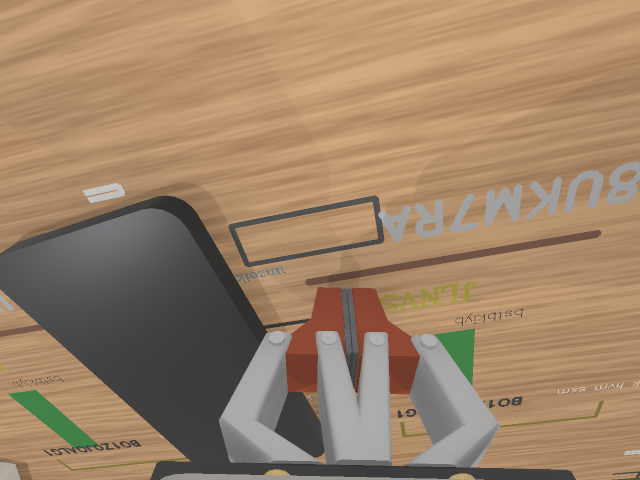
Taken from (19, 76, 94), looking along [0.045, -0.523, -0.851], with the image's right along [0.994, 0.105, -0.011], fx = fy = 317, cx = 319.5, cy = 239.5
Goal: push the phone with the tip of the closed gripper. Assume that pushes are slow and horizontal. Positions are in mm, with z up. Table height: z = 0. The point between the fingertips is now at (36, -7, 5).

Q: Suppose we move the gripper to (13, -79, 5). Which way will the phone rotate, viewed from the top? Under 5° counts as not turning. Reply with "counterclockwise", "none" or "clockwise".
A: clockwise
